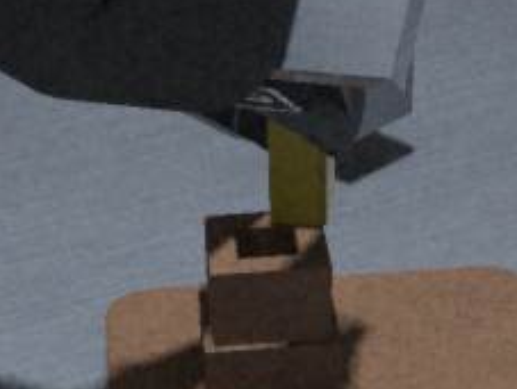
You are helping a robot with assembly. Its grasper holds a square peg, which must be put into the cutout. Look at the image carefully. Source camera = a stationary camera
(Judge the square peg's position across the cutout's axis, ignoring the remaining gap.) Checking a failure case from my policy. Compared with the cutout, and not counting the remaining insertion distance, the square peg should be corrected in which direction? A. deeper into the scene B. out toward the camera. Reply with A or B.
B
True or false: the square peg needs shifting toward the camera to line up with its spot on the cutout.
True
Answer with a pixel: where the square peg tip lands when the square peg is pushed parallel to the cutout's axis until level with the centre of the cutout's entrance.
(302, 214)
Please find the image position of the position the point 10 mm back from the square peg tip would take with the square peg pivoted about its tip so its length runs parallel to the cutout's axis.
(302, 170)
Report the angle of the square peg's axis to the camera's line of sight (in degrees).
64
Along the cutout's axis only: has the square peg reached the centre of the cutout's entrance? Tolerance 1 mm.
Yes
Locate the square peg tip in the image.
(302, 211)
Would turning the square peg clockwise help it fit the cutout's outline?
No.
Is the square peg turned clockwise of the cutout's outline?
Yes.
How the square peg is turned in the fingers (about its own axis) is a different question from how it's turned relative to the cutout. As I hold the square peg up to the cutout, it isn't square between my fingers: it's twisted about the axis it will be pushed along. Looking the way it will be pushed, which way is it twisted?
Counterclockwise
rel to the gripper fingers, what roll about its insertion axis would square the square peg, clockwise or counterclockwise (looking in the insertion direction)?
clockwise
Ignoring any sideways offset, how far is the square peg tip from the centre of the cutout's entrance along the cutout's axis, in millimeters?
0.9 mm
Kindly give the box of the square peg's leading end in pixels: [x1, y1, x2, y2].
[269, 197, 334, 225]
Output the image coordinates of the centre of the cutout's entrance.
(266, 240)
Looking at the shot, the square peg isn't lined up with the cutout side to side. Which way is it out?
Right
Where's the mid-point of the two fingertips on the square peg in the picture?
(310, 112)
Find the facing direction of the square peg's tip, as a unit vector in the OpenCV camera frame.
[0.08, 0.81, 0.58]
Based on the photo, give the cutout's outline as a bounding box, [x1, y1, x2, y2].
[233, 223, 299, 258]
